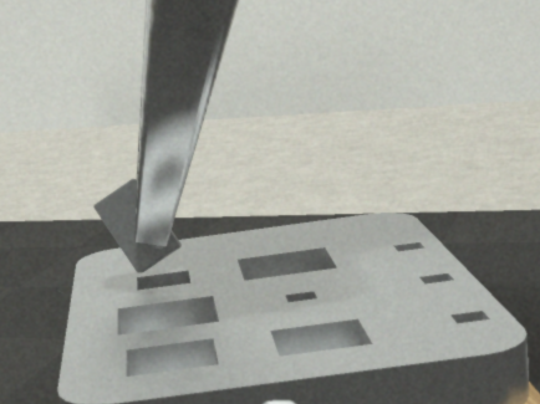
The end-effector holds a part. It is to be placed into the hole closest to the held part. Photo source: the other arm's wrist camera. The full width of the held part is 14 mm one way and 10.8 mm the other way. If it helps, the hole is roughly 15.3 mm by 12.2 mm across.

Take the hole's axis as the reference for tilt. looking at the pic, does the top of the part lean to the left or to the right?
left
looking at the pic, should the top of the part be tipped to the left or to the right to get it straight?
right
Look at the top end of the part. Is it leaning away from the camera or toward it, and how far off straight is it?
Away from the camera, 19.4 degrees
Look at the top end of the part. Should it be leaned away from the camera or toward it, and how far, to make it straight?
Toward the camera, 19.4 degrees
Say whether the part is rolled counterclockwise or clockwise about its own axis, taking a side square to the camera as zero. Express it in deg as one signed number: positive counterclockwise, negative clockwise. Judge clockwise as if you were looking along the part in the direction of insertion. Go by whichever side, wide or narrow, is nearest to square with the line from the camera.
-4.1
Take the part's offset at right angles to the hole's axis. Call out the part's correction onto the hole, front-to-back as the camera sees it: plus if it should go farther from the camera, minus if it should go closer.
+5.4 mm
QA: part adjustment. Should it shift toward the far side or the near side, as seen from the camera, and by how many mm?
Far side, 5.4 mm
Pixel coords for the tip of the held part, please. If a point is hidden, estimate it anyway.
(160, 259)
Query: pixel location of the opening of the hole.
(163, 280)
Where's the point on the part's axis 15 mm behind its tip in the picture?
(131, 215)
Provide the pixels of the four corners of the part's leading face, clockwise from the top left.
(139, 273), (178, 246), (180, 247), (143, 272)
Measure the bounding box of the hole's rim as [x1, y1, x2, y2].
[136, 270, 190, 290]
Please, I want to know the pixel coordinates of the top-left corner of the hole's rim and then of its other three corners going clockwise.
(136, 277), (188, 270), (190, 283), (137, 290)
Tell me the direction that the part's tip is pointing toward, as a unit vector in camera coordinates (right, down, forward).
[0.56, 0.83, -0.06]
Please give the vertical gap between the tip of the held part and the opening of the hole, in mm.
7.8
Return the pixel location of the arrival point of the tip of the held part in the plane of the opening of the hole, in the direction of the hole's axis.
(164, 285)
